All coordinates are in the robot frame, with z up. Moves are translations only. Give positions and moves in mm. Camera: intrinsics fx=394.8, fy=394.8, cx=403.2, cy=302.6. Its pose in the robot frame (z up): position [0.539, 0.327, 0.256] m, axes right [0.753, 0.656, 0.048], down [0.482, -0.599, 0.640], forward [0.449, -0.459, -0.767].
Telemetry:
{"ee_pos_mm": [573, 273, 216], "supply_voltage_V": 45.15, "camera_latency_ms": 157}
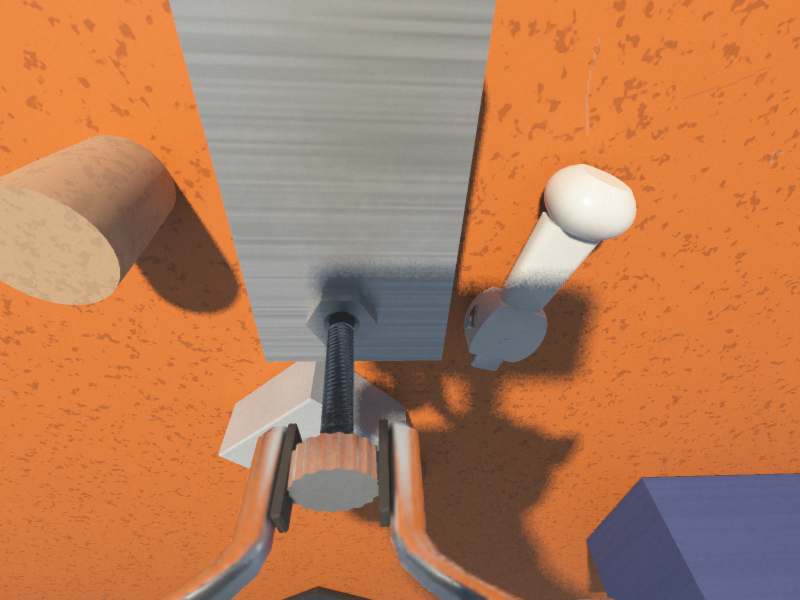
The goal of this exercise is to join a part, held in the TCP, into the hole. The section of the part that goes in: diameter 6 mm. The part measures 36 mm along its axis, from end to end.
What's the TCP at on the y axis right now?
273 mm
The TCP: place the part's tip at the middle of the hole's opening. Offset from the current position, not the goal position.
[0, 0, -2]
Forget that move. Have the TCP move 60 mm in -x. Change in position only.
[-60, 0, 0]
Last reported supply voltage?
45.15 V
